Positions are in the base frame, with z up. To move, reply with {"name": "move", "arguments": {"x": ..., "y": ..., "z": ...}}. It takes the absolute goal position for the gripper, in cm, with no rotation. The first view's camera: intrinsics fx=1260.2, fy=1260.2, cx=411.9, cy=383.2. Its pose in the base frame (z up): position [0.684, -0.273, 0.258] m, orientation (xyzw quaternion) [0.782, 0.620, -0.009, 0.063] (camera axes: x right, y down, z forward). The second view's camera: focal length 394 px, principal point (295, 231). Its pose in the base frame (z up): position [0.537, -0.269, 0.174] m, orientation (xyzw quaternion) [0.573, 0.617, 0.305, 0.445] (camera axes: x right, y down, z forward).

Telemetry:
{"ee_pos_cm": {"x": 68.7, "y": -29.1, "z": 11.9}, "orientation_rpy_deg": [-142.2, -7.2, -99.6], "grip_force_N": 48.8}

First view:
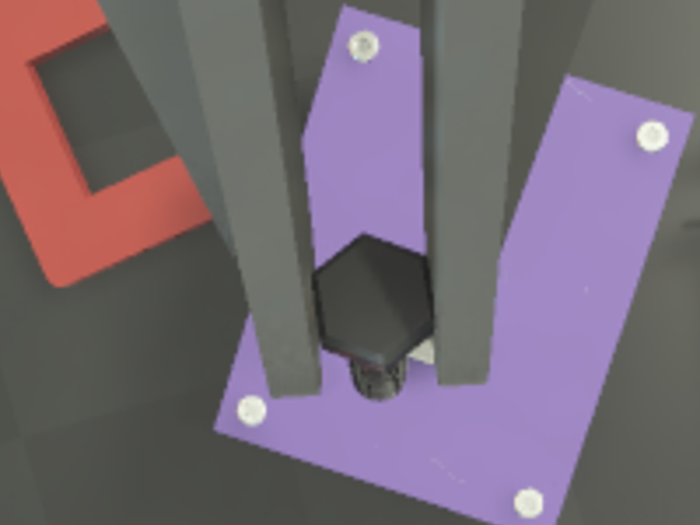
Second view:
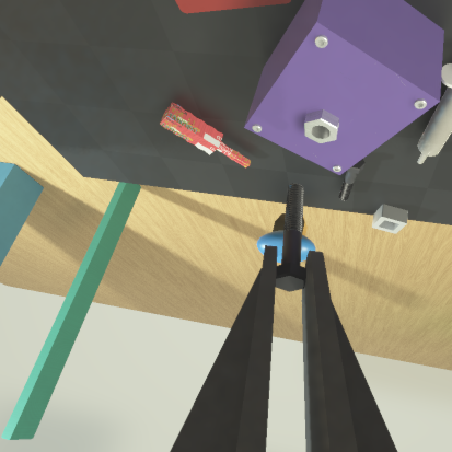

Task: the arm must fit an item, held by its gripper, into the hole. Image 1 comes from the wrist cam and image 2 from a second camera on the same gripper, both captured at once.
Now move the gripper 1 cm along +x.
{"name": "move", "arguments": {"x": 69.7, "y": -29.1, "z": 11.9}}

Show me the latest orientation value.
[-142.2, -7.2, -99.6]
